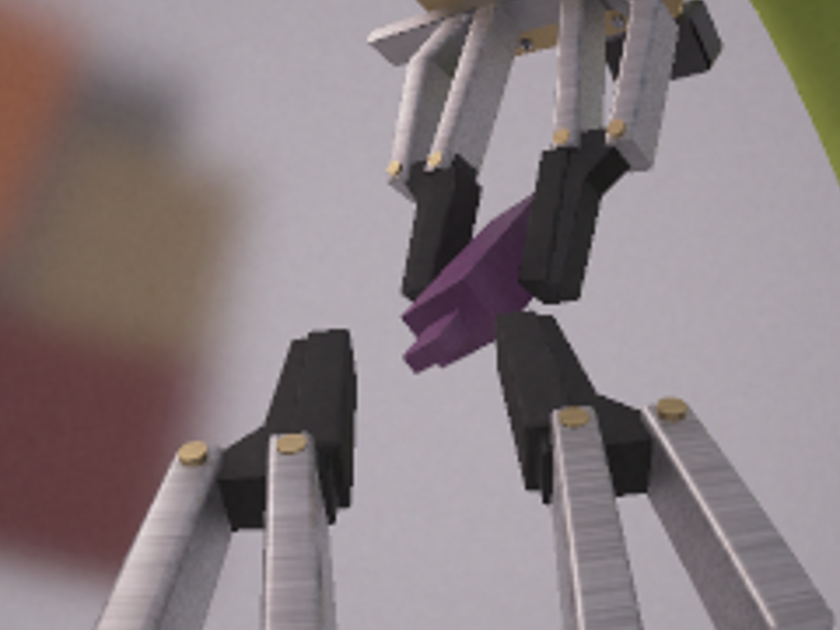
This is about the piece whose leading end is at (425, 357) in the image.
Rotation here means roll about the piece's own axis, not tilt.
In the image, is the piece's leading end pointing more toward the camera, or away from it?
Toward
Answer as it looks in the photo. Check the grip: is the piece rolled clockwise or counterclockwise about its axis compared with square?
Counterclockwise
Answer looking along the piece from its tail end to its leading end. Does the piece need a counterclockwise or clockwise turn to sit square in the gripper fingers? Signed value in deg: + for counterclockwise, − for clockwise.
+21
